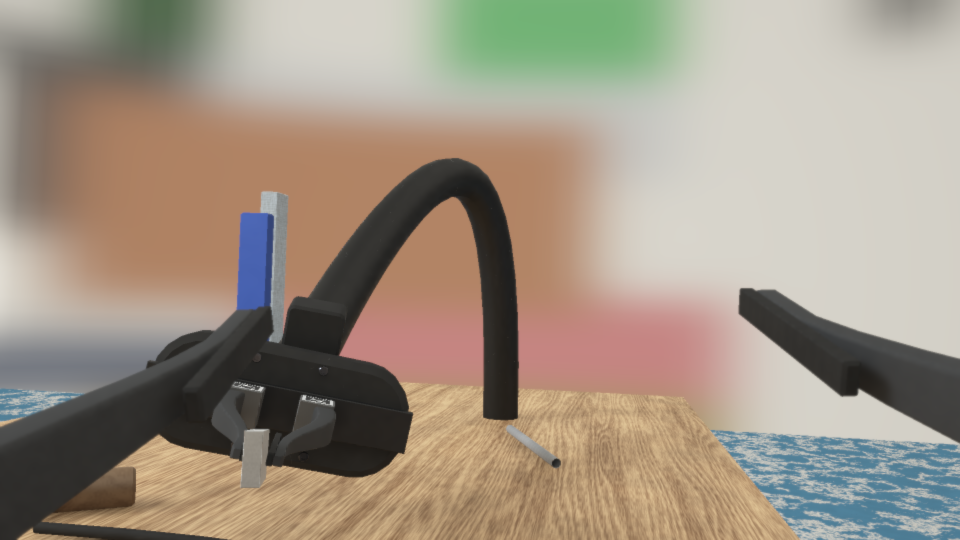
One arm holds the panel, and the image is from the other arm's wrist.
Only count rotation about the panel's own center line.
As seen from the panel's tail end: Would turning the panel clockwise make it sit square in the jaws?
No
